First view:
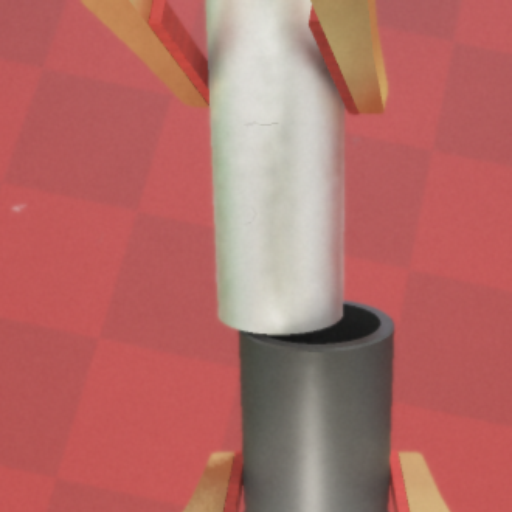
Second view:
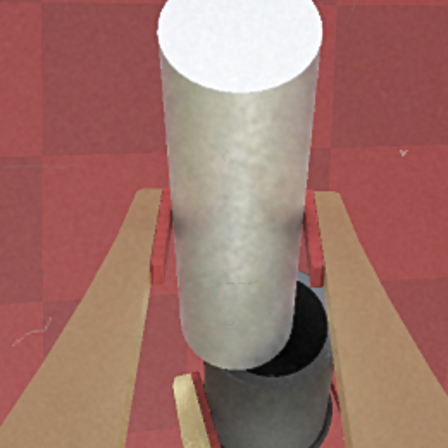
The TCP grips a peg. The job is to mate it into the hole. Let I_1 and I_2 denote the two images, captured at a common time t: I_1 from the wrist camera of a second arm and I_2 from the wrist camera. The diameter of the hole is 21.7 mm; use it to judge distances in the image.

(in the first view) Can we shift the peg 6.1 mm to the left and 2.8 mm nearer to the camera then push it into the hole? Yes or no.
No. That move goes the wrong way. Shift the peg 6.1 mm to the right and 2.8 mm nearer to the camera. Then guide it straight in.
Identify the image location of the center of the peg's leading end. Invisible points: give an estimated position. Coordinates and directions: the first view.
(280, 312)
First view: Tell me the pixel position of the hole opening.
(316, 321)
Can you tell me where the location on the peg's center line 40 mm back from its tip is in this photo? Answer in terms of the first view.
(277, 69)
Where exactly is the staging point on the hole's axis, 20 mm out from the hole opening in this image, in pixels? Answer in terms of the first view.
(316, 204)
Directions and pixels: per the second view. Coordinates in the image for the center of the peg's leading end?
(236, 317)
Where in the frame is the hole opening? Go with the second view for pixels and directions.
(271, 323)
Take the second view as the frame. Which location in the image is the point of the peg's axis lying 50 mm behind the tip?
(238, 169)
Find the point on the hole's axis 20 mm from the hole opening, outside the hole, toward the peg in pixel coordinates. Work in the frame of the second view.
(274, 272)
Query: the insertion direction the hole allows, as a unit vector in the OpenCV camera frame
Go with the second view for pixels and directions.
[0.00, 0.60, 0.80]
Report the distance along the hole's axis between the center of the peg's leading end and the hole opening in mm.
0.7 mm
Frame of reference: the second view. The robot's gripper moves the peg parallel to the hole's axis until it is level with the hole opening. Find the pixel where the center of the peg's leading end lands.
(236, 319)
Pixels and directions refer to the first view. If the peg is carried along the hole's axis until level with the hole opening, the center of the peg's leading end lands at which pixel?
(280, 316)
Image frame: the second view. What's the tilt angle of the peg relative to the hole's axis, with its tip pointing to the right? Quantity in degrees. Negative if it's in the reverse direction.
0.0
